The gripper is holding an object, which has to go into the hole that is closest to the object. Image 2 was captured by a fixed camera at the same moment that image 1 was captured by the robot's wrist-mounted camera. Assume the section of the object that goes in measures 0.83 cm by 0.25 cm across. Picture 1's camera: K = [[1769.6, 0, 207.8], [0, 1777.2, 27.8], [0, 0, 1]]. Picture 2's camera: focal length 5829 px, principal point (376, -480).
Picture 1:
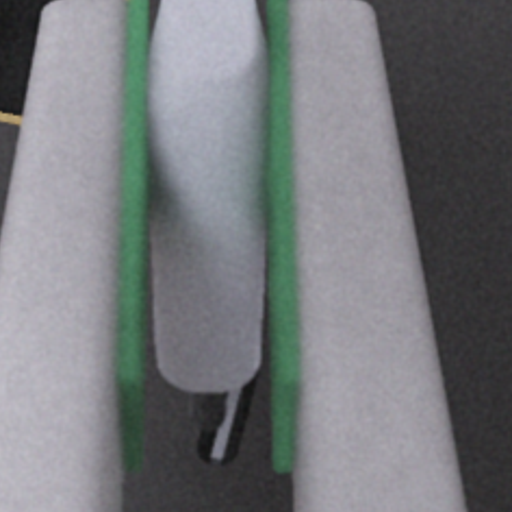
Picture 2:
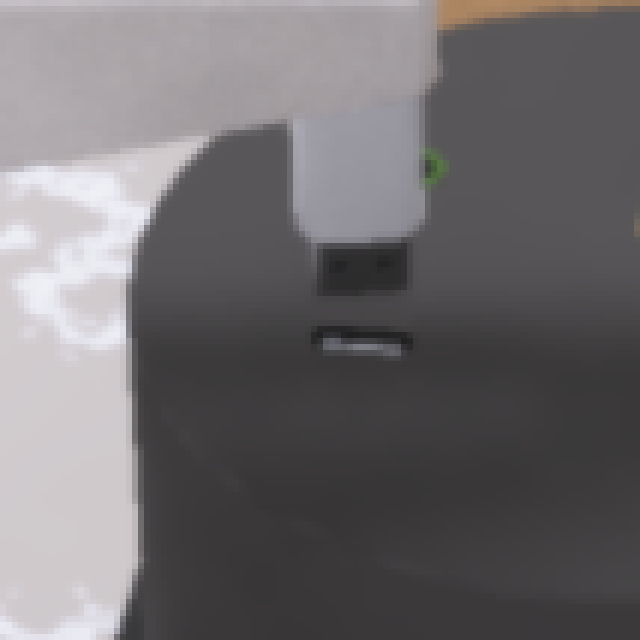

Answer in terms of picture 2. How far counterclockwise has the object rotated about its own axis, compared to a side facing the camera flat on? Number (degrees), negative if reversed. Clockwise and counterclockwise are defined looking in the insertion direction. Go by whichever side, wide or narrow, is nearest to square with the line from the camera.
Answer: 3.9
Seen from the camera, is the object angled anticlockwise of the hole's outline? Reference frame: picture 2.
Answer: Yes
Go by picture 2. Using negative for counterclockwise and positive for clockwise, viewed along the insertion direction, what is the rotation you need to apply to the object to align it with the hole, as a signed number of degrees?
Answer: +14.4°
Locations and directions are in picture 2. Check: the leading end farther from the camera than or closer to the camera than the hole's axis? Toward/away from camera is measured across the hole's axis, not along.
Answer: farther
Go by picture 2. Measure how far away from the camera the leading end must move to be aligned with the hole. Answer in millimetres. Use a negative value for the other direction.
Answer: -1.4
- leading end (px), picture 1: (208, 379)
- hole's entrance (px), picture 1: (227, 411)
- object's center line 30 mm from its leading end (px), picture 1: (208, 115)
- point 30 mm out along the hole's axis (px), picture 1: (231, 162)
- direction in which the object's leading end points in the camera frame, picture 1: [0.00, 0.66, 0.75]
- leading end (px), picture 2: (361, 287)
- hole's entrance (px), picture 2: (361, 338)
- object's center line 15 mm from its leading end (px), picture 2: (356, 140)
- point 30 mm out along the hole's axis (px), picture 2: (352, 40)
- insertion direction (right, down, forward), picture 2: [0.02, 0.88, 0.48]
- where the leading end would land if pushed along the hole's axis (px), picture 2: (362, 328)
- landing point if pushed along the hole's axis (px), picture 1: (208, 409)
